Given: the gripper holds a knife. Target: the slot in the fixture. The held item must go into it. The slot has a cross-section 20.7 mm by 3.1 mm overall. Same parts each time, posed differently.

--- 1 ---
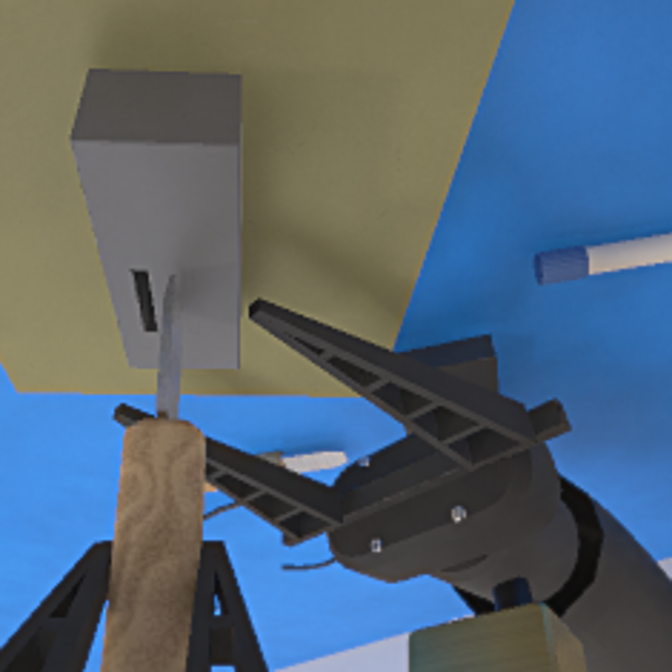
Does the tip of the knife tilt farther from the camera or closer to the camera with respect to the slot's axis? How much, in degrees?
Closer, 5 degrees
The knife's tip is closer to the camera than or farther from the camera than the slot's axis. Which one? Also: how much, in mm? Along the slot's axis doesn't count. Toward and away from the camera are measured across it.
Closer, 5.8 mm
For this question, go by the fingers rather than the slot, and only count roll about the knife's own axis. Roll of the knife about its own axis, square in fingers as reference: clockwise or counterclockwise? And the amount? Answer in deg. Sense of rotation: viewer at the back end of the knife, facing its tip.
0 degrees
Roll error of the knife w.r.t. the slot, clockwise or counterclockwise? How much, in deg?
0 degrees
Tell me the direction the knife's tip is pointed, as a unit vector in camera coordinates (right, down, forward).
[-0.02, -0.89, 0.46]
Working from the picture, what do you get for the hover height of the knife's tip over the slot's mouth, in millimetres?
0.8 mm

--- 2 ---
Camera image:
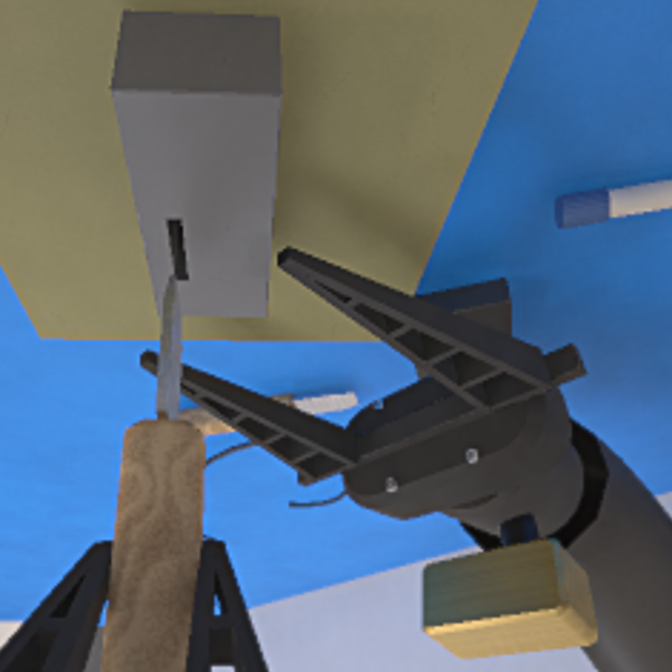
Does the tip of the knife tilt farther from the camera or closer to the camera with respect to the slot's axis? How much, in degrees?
0 degrees
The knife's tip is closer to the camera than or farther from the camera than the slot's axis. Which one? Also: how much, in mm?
0.0 mm
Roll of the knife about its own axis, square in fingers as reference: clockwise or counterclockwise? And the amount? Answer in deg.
0 degrees
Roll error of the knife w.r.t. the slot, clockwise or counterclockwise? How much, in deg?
0 degrees
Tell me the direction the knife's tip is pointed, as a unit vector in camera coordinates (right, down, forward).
[-0.02, -0.89, 0.46]
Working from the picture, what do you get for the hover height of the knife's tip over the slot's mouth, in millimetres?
11.1 mm

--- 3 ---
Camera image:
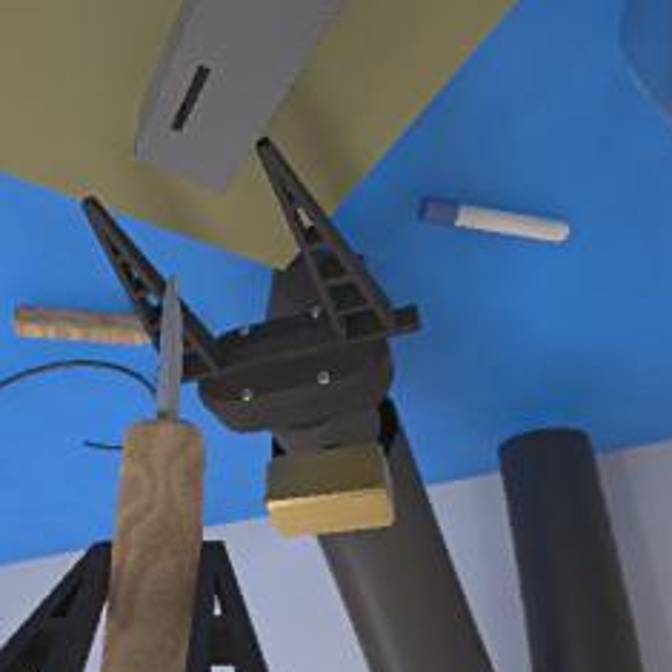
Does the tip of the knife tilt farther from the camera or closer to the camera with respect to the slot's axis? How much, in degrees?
0 degrees
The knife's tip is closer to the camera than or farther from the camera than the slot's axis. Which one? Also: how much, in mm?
Farther, 2.9 mm
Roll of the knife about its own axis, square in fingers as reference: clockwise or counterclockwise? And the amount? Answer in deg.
0 degrees
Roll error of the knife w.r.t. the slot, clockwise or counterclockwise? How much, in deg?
Counterclockwise, 26 degrees
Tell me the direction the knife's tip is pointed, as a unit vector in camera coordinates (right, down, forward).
[-0.02, -0.89, 0.46]
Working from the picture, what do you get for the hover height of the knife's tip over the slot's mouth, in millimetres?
58.3 mm
